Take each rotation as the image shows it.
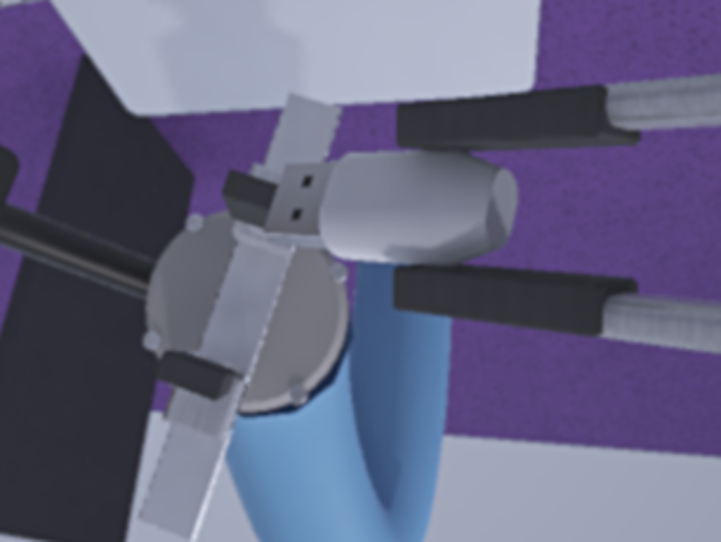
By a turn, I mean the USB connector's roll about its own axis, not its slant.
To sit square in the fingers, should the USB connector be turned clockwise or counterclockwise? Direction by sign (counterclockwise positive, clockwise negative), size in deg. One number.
25
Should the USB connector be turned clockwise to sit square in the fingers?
No
